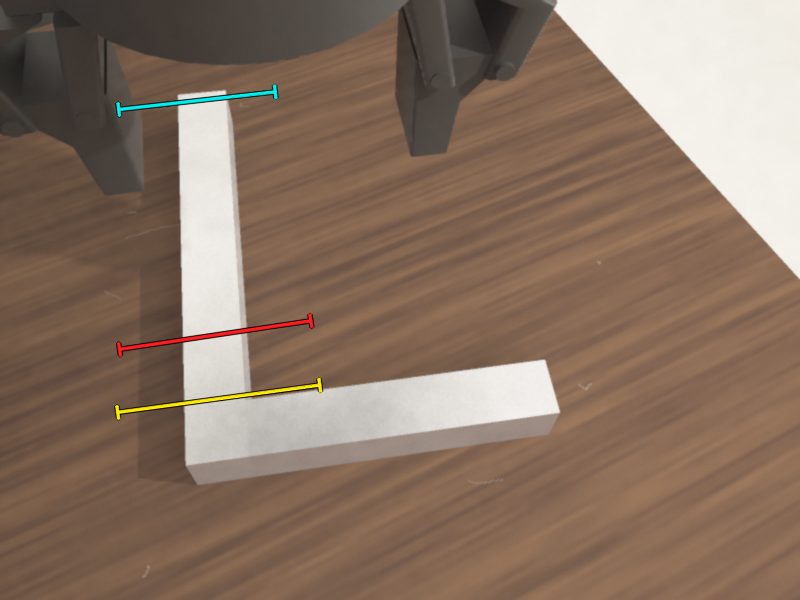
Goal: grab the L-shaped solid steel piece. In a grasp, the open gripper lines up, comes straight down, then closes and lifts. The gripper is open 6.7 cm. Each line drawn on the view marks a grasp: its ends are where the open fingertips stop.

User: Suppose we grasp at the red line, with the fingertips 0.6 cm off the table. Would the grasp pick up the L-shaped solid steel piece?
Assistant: Yes
